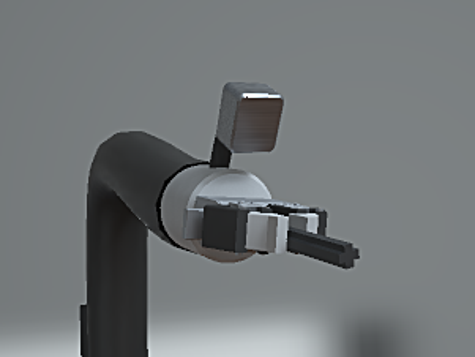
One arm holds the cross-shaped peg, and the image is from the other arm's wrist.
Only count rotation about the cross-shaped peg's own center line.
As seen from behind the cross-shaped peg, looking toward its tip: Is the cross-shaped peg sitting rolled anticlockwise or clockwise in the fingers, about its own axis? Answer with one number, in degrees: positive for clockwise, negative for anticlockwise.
12
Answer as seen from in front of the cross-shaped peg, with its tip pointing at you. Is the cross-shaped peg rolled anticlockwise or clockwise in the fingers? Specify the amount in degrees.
12° anticlockwise
